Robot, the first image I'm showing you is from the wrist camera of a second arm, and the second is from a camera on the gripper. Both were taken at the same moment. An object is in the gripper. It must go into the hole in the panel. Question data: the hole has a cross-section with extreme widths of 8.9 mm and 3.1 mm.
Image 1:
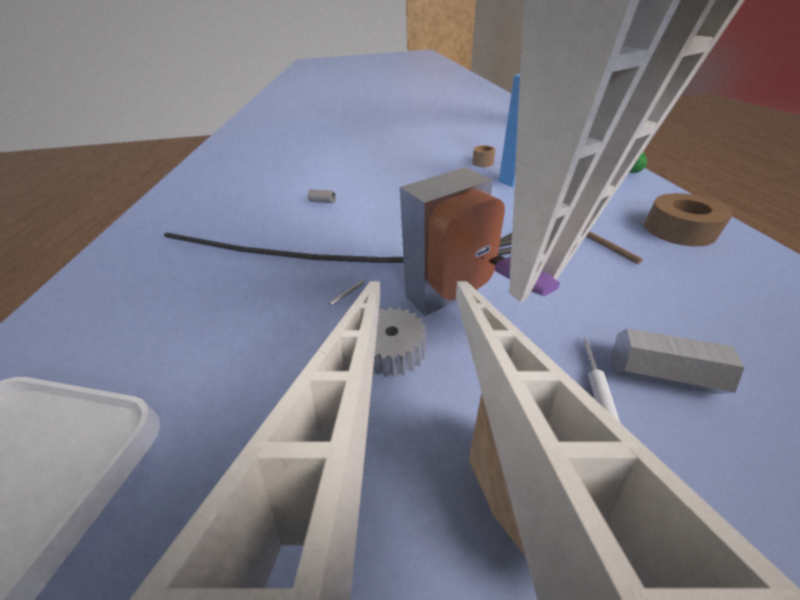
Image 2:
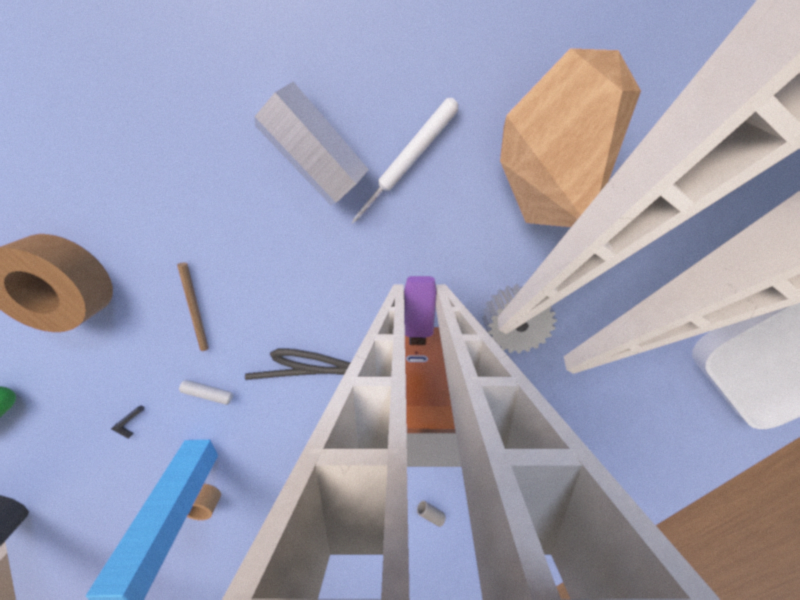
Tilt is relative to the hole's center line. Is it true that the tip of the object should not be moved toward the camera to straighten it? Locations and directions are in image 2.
No
